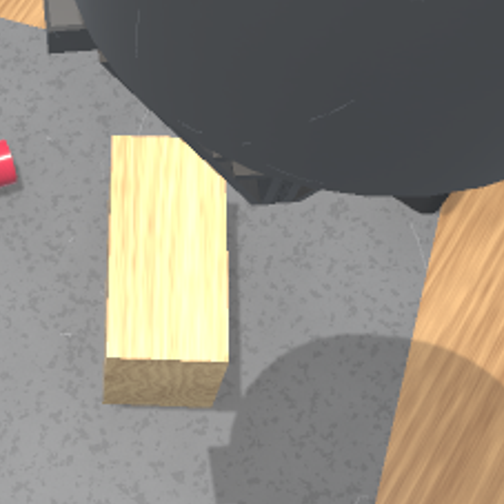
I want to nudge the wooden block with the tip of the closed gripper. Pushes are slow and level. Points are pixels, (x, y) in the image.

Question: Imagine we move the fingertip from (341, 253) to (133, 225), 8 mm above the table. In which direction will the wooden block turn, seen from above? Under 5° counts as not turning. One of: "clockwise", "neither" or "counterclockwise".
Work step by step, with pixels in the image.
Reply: In the image, it goes mostly left.
The center of mass is at (162, 273). Projected to the push's height, it's at (159, 290).
The push's line passes above the center of mass.
Pushing left, above the center of mass, turns it counterclockwise.
Answer: counterclockwise
